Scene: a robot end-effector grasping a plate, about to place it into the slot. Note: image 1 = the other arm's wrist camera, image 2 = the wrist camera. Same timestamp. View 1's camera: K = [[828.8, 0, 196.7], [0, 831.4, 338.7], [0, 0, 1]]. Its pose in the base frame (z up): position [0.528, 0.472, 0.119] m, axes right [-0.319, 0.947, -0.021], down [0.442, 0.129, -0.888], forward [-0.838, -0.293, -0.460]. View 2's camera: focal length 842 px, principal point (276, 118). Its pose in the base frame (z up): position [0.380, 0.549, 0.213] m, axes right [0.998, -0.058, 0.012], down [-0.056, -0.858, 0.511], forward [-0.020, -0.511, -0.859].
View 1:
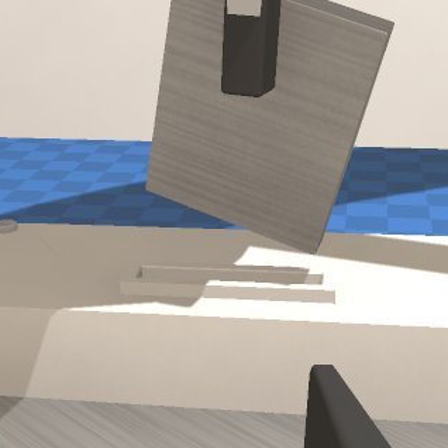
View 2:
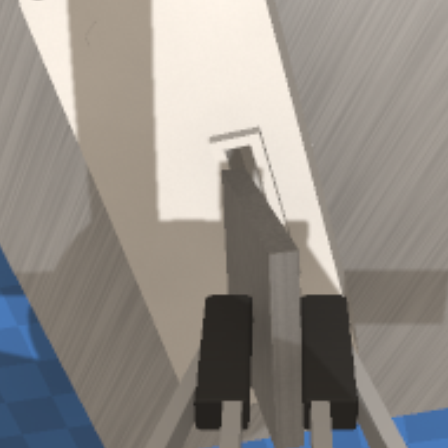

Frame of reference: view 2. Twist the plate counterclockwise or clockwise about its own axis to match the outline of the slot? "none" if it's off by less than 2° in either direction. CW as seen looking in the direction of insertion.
counterclockwise

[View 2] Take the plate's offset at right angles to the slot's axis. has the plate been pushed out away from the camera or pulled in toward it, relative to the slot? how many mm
pushed out away from the camera, 1.0 mm

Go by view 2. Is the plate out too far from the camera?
Yes

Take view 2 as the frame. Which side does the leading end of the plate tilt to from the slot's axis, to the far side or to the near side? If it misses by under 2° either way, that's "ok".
far side

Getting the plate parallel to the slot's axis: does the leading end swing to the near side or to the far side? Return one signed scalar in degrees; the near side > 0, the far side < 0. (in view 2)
+16.9

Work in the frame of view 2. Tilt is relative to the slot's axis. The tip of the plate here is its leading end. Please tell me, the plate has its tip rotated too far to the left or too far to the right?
Too far to the left.

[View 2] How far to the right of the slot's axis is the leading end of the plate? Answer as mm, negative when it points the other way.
-4.7

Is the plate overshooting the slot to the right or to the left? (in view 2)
left

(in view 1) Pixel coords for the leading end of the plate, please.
(232, 216)

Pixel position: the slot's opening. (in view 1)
(229, 274)

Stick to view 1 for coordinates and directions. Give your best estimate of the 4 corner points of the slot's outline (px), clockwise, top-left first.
(141, 265), (322, 272), (321, 284), (135, 276)

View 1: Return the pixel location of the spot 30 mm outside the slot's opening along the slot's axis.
(228, 134)

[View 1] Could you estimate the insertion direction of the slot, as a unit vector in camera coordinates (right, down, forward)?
[0.02, 0.89, 0.46]

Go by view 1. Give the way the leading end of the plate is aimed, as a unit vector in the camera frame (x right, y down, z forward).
[-0.16, 0.69, 0.70]

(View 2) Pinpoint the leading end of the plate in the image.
(237, 248)

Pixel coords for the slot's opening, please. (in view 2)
(257, 215)

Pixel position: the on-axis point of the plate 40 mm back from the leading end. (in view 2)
(276, 331)

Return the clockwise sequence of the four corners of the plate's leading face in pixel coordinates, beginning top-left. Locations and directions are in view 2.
(221, 169), (245, 167), (252, 323), (229, 326)

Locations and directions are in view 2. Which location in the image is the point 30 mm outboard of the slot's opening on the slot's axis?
(256, 301)

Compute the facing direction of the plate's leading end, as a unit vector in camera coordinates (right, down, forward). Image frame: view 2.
[-0.23, -0.24, 0.94]

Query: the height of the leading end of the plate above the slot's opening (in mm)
11.5 mm

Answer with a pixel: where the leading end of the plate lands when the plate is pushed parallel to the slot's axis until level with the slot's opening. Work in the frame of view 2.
(238, 218)

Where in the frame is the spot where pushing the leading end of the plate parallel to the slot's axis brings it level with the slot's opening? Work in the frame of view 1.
(232, 266)

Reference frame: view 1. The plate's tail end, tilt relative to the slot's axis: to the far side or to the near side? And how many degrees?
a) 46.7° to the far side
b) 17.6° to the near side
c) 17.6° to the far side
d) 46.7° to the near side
b

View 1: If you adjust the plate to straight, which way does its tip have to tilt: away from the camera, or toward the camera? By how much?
Toward the camera, 17.6 degrees
